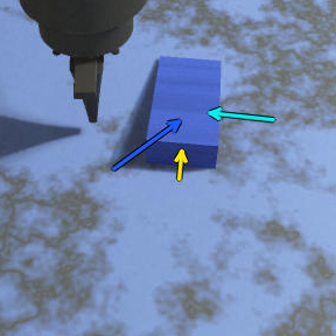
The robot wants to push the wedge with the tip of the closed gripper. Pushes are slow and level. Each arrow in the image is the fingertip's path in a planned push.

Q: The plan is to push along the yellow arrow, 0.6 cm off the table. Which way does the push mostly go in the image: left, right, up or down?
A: up

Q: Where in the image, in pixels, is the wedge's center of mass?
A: [185, 116]

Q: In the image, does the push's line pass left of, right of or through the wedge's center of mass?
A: Through it

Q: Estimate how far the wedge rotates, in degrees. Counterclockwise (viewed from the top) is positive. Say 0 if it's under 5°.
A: 0
